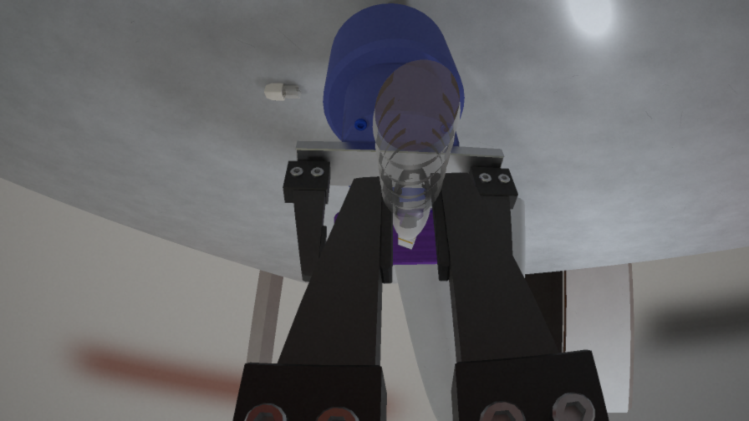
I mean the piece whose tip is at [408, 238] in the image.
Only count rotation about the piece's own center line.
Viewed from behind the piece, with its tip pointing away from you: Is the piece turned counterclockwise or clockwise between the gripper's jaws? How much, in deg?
clockwise, 22.6°
